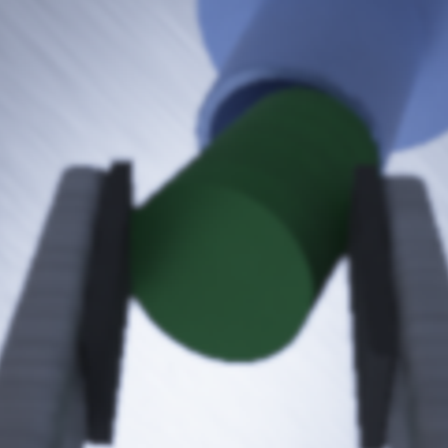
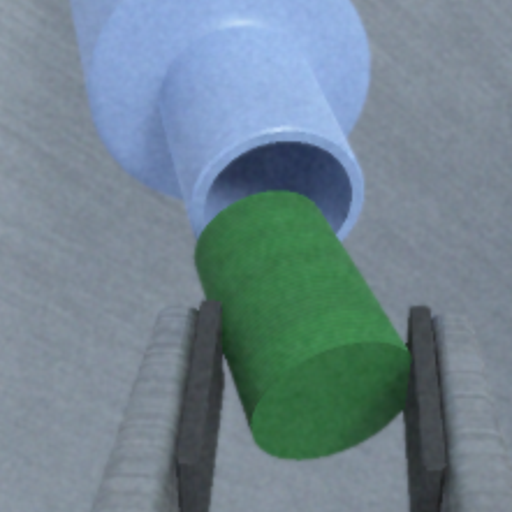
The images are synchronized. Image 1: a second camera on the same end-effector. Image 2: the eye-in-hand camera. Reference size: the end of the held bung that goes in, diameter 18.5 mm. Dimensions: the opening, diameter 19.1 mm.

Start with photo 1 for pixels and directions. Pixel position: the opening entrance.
(288, 150)
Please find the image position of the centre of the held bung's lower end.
(308, 160)
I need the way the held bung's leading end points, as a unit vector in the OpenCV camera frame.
[0.37, -0.41, 0.83]
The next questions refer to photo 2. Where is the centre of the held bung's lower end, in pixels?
(260, 243)
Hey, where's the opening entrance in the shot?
(278, 206)
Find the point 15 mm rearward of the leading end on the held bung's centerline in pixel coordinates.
(301, 330)
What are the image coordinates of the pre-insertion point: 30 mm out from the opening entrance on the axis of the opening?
(340, 366)
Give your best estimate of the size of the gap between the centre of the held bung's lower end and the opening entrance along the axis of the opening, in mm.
4.3
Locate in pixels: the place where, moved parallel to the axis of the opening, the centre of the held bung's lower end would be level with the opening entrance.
(253, 223)
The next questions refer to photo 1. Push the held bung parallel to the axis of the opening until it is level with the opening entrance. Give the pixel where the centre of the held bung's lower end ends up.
(317, 139)
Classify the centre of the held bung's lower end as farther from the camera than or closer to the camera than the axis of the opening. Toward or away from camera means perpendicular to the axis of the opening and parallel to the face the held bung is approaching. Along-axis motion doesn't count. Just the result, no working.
Closer
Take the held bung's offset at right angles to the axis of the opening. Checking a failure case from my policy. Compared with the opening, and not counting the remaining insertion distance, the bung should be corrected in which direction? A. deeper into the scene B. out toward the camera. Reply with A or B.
A
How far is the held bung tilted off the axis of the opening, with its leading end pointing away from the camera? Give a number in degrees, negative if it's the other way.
+5
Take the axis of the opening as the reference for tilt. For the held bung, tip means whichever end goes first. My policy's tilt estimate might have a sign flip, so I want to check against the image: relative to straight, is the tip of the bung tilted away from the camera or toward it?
The tip is tilted away from the camera.
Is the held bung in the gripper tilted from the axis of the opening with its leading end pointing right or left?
Right
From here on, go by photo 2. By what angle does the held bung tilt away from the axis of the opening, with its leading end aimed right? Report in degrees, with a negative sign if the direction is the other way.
-4
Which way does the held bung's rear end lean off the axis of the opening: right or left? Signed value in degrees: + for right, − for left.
+4
